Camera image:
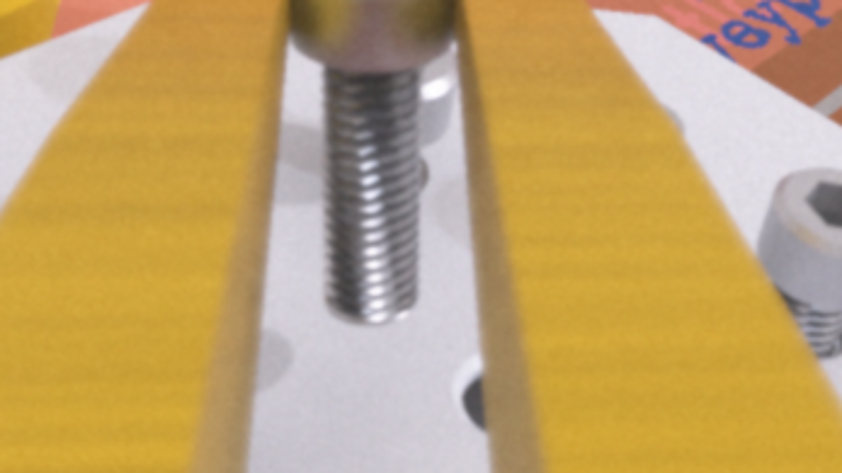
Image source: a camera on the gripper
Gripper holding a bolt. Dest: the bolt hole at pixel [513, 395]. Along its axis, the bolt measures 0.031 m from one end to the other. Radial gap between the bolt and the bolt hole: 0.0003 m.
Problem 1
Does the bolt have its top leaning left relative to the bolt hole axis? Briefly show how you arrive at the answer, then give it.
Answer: Bottom at (370, 299)
20 mm back along its center line: (372, 82)
If it were straight, that would be at (402, 107)
The difference has a component of 37.4 px left
At about 13.2 px/mm, that's 37.4 / 13.2 = 2.8 mm
Its top leans asin(2.8 / 20) = 8° that way, so its bottom points right
So: Yes
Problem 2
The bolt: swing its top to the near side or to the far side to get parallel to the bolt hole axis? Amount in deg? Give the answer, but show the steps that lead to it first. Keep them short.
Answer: Bottom at (370, 299)
20 mm back along its center line: (372, 82)
If it were straight, that would be at (402, 107)
The difference has a component of 22.6 px to the far side
At about 7.95 px/mm, that's 22.6 / 7.95 = 2.8 mm
Its top leans asin(2.8 / 20) = 8° that way, so its bottom points to the near side
So: Near side, 8°
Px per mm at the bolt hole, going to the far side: 8.8
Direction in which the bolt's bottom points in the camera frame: [-0.05, 0.91, 0.41]
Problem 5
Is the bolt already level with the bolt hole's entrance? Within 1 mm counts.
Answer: No
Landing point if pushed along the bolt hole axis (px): (360, 363)
